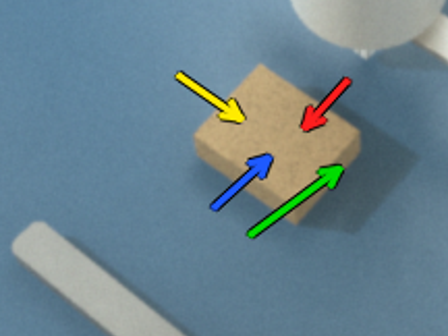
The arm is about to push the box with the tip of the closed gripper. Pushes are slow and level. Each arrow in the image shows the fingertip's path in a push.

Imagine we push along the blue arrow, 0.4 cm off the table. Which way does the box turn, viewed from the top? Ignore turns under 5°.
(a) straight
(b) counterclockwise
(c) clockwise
a
